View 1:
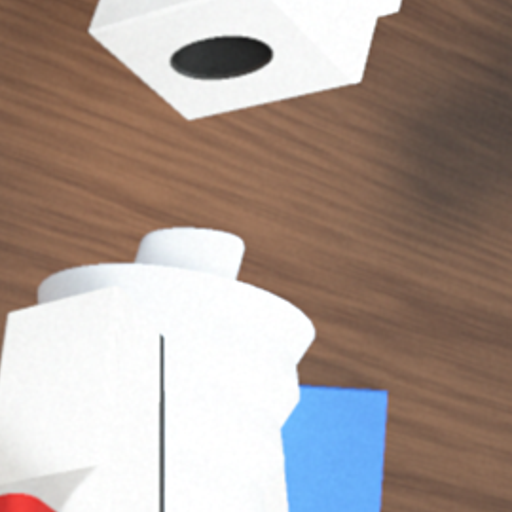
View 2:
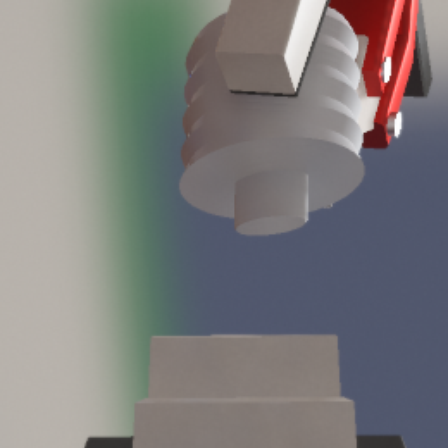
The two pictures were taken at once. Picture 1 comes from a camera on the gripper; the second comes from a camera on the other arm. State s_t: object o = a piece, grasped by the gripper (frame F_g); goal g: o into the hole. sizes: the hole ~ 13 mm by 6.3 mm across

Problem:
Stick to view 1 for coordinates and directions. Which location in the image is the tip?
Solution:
[192, 240]

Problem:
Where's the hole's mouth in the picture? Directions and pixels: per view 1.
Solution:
[220, 58]

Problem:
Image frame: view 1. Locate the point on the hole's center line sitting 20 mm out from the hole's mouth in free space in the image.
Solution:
[171, 216]

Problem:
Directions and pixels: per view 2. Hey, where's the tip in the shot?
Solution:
[270, 225]

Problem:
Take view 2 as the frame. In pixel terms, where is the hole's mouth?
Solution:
[244, 364]

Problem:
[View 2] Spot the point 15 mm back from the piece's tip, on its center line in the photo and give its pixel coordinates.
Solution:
[270, 146]

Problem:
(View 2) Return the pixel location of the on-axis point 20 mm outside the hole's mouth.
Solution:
[243, 244]

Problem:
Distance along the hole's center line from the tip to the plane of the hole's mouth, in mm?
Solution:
23.4 mm

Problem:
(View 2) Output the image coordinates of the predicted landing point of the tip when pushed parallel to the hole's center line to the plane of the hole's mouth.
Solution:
[273, 364]

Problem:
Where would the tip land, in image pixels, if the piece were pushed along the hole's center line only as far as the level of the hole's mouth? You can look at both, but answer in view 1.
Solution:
[250, 51]

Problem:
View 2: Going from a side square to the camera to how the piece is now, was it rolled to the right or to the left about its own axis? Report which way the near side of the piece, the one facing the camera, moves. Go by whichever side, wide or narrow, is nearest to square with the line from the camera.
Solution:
left

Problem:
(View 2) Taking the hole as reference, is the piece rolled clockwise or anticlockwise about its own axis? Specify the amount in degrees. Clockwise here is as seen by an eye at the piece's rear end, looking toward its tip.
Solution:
15° clockwise

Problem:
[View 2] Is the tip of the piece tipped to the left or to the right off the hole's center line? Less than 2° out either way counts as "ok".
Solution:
ok

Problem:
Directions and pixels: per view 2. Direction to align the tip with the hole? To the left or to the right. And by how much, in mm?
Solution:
4.1 mm left

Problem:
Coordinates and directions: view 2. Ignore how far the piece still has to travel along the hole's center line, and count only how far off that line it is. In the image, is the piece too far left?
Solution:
No

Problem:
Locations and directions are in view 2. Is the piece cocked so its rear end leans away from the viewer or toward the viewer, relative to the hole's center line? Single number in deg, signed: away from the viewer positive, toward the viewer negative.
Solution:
0
